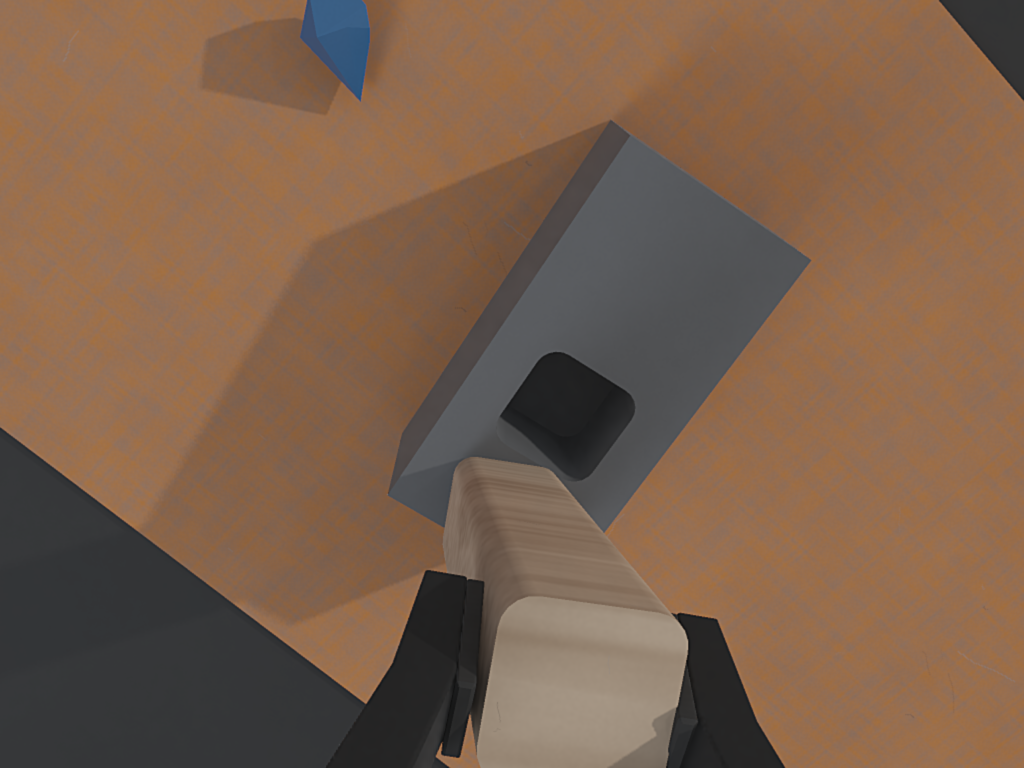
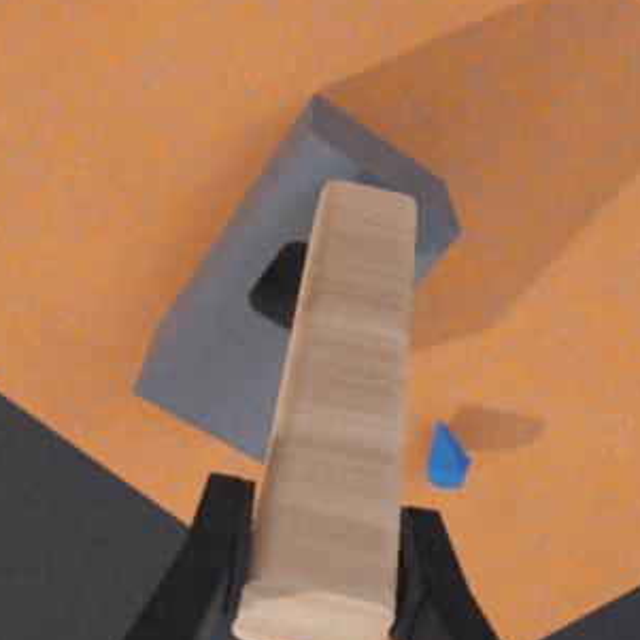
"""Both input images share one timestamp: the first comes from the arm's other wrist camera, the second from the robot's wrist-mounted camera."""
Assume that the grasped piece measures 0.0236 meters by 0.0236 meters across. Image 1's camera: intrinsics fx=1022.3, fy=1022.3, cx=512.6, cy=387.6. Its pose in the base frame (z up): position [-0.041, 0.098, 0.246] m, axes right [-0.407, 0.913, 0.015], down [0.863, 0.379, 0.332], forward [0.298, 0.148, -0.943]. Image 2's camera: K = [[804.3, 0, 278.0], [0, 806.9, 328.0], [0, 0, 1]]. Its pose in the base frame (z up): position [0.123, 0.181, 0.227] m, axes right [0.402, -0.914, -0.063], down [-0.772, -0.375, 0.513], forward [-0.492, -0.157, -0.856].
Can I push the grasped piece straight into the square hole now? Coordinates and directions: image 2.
Not yet. Swing the grasped piece's tail end 6° right and 14° to the near side, pivoting on its leading end. Twist it 23° clockwise, as seen from its tail end. Shift the grasped piece 15 mm left and 21 mm to the far side. Then push it straight in.
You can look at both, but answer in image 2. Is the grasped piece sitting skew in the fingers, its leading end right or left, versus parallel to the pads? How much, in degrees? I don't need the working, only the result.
right, 4°
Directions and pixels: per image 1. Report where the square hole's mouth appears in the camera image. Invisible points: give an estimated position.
(565, 418)
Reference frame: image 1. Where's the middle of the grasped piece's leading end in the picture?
(500, 514)
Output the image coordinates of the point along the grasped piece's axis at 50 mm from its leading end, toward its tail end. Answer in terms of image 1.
(528, 575)
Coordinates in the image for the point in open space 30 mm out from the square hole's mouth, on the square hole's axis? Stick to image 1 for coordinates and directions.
(575, 474)
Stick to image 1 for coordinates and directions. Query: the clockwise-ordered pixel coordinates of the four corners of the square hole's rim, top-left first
(550, 343), (644, 402), (580, 489), (487, 433)
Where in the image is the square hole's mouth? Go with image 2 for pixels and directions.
(304, 293)
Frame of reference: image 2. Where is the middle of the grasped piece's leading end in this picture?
(362, 225)
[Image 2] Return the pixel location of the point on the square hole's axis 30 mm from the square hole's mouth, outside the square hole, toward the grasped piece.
(300, 353)
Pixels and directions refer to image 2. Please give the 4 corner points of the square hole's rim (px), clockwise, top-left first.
(291, 234), (369, 282), (316, 347), (241, 303)
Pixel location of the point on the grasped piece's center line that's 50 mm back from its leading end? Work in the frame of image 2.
(342, 373)
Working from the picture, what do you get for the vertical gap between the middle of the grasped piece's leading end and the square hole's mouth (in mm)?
4 mm
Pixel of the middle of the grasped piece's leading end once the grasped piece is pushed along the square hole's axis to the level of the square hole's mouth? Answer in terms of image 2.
(361, 220)
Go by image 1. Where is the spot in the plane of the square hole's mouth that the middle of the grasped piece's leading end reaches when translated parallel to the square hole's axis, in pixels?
(500, 507)
